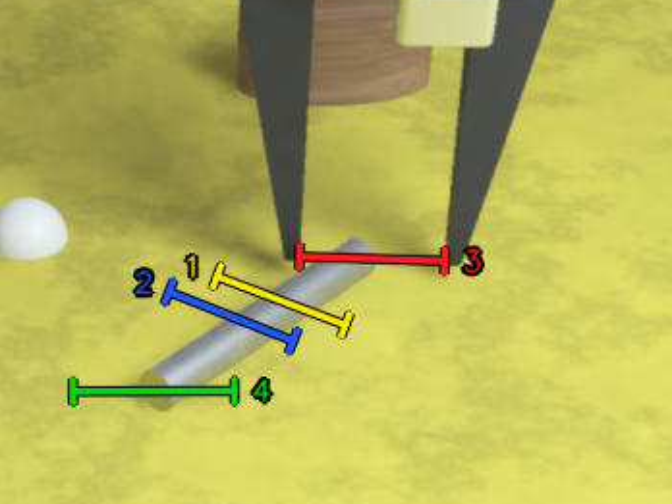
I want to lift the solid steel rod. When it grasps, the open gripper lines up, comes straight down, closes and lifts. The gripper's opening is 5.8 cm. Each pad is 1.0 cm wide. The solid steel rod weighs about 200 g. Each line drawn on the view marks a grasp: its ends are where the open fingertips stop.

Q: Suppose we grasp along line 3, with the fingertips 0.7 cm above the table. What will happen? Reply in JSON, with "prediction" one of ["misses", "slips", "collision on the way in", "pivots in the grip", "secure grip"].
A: {"prediction": "slips"}
